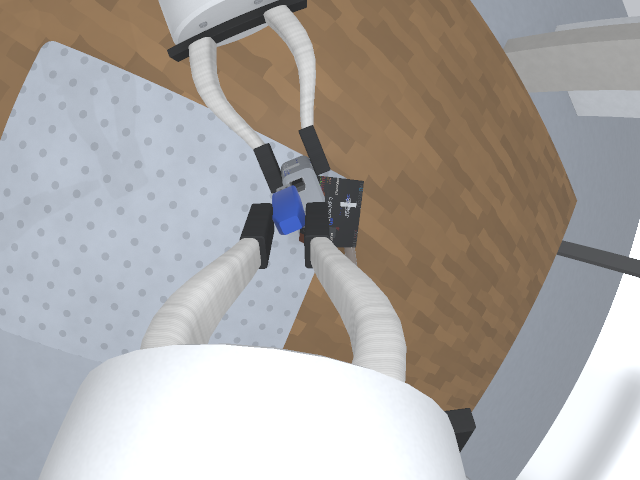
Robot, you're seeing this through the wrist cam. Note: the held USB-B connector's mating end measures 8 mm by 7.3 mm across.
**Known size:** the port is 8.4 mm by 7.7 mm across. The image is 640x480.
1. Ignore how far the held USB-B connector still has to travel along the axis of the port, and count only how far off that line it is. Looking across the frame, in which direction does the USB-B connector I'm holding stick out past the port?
To the left.
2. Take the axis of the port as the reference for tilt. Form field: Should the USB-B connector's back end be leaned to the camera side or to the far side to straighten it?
The back end should be leaned 5° to the far side.
